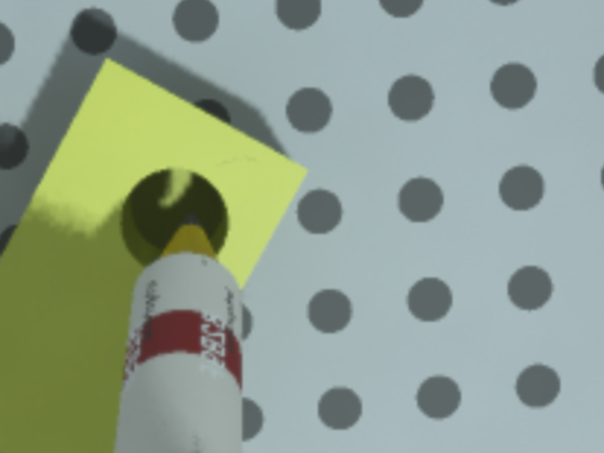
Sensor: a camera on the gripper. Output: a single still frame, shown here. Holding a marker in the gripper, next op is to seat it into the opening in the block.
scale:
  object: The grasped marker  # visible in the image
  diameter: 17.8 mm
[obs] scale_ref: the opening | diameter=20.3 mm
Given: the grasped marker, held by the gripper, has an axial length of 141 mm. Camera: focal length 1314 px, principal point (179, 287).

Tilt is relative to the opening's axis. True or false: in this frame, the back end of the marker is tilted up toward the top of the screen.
False
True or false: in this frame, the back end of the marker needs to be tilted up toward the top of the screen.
True
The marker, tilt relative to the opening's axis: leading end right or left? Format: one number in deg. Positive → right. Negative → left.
1
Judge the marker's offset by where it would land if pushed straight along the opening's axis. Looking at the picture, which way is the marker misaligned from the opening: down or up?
Up
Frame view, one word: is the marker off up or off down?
up
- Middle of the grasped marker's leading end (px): (191, 218)
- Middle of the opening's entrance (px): (174, 222)
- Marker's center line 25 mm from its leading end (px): (187, 293)
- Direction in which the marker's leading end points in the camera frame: [0.03, -0.54, 0.84]
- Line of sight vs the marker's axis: 30 deg
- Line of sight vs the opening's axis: 5 deg
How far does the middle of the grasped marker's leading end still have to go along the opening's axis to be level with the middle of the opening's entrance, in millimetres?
Unclear from nearly end-on: about 0 to 20 mm. A side view would help.
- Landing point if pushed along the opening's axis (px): (191, 215)
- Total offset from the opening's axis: 3.4 mm
